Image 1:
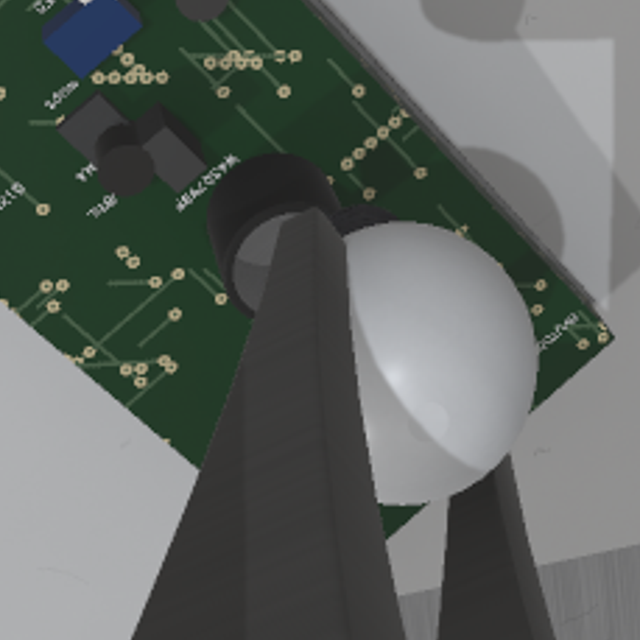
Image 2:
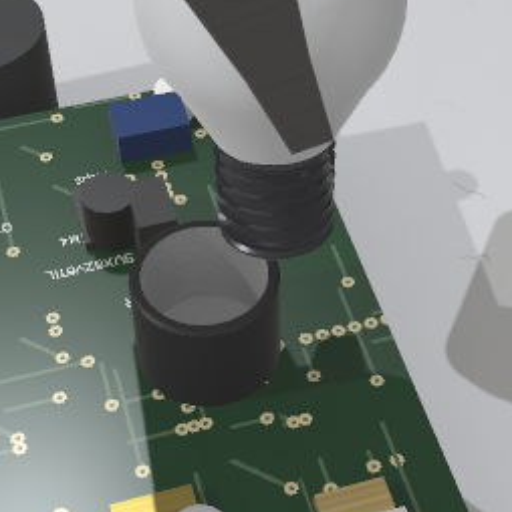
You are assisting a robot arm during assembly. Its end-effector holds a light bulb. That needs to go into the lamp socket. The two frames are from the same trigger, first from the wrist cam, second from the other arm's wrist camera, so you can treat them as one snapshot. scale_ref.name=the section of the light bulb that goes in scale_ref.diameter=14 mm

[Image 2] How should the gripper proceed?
Swing the light bulb's tail end 10 degrees to the near side, pivoting on its leading end. Move the light bulb 8.8 mm left and 1.1 mm to the near side. Then guide it straight in.

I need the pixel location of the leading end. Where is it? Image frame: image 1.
(359, 254)

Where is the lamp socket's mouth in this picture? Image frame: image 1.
(291, 266)

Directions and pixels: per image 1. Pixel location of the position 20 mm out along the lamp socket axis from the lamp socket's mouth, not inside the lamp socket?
(323, 351)

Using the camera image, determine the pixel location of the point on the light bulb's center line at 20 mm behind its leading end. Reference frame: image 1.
(385, 317)

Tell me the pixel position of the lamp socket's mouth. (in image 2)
(204, 274)

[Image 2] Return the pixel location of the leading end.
(276, 225)

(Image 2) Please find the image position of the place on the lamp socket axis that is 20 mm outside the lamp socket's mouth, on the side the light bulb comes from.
(197, 160)

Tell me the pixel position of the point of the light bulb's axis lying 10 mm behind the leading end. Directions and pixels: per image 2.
(274, 157)

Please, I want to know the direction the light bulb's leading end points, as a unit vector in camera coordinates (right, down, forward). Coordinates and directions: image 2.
[-0.01, 0.78, 0.63]

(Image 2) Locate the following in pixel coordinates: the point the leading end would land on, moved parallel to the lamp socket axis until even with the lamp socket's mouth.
(276, 264)

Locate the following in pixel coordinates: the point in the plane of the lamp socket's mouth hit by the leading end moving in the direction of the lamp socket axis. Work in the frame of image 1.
(346, 226)

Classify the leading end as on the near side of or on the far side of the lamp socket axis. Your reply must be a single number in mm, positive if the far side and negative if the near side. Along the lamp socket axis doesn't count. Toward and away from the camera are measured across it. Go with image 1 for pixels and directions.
-2.0

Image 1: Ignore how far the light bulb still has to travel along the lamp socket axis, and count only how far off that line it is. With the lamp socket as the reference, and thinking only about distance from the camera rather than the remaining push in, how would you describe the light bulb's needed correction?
Further from the camera

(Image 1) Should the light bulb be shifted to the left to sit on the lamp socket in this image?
Yes
